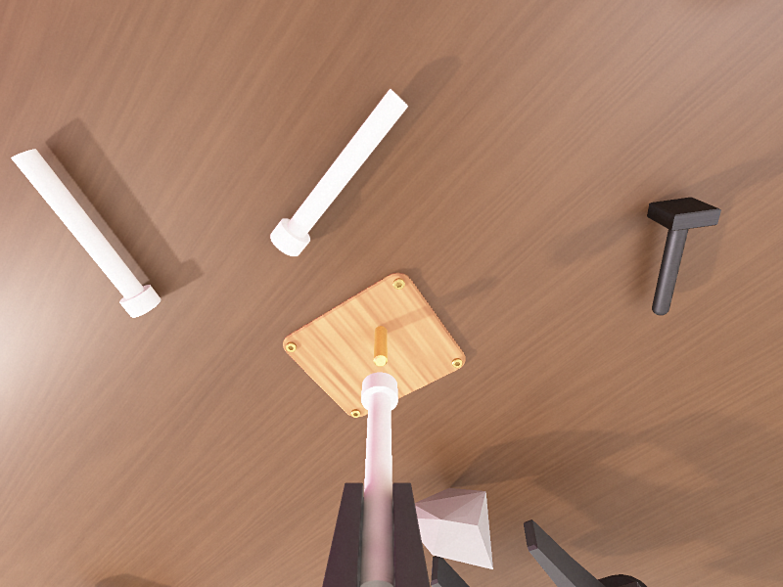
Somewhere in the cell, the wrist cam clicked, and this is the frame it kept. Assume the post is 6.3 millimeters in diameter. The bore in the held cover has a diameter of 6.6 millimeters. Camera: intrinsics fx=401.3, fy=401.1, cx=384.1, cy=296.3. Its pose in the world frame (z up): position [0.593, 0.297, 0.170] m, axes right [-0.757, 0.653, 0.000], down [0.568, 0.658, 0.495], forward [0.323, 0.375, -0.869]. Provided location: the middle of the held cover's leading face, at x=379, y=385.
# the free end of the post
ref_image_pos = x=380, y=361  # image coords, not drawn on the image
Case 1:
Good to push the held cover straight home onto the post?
Yes. It's lined up and straight, so slide it straight on.

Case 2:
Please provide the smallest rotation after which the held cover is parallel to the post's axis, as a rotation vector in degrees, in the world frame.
[0, 0, 0]

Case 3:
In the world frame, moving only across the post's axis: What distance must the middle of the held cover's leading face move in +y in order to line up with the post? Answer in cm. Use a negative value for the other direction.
0.01

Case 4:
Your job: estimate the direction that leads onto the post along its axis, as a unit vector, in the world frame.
[0.00, 0.00, -1.00]

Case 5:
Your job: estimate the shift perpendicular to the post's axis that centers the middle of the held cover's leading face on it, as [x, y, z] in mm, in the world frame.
[-0.1, 0.1, 0.0]

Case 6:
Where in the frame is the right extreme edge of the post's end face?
x=385, y=362

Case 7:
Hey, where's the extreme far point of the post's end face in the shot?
x=380, y=366

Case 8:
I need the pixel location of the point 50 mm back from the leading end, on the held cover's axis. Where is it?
x=378, y=496

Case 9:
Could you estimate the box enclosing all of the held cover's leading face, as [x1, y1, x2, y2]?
[362, 371, 397, 398]

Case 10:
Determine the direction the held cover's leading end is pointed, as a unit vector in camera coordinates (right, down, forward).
[0.00, -0.49, 0.87]

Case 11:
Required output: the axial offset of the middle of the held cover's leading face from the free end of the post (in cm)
1.53 cm

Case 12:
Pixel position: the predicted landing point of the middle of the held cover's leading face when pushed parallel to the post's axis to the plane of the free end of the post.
x=380, y=362

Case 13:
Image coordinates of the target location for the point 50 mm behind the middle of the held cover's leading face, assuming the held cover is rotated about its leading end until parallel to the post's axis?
x=378, y=496
